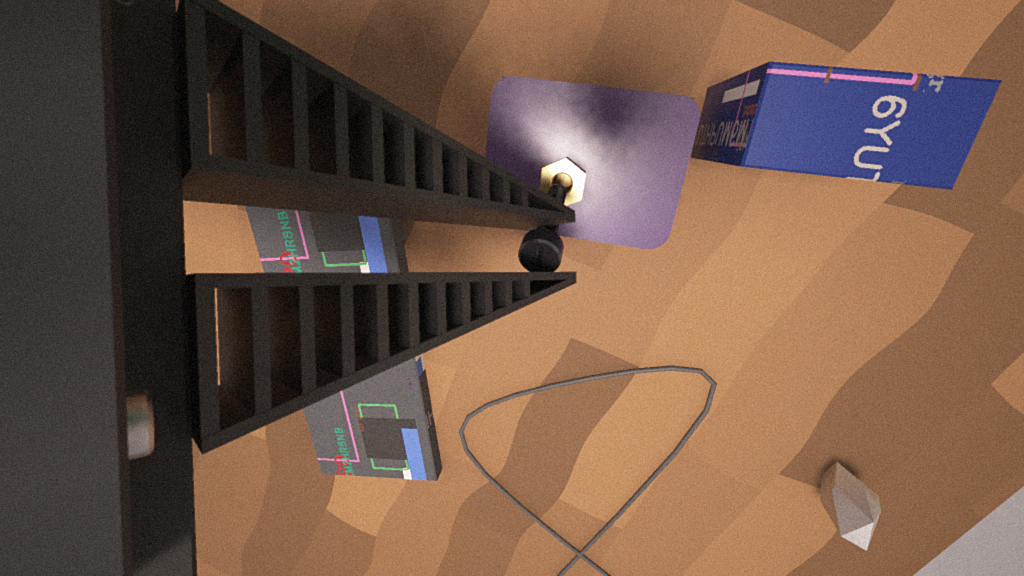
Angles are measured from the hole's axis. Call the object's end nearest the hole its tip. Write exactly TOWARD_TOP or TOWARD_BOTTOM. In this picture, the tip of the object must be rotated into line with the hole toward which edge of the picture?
TOWARD_BOTTOM
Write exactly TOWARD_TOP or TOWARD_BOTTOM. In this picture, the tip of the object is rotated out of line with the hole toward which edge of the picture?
TOWARD_TOP
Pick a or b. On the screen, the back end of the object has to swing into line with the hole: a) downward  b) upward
b
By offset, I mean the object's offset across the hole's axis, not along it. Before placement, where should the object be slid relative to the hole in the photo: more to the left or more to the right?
It should be slid more to the right.
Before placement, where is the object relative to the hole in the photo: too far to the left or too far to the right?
It's too far to the left.
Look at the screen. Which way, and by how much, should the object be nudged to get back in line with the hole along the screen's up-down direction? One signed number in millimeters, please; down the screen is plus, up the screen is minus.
-2 mm
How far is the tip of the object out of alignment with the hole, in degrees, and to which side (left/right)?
3 degrees, right
